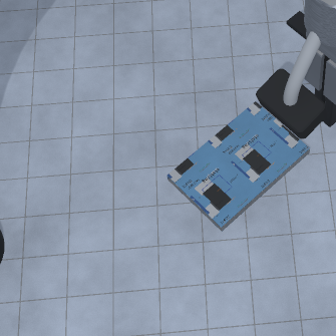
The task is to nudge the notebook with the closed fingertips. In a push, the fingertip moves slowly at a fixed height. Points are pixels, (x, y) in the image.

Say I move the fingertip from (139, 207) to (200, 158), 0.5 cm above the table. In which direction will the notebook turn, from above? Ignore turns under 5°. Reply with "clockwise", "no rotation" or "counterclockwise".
clockwise

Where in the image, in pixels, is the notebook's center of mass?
(239, 164)

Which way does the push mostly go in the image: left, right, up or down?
right
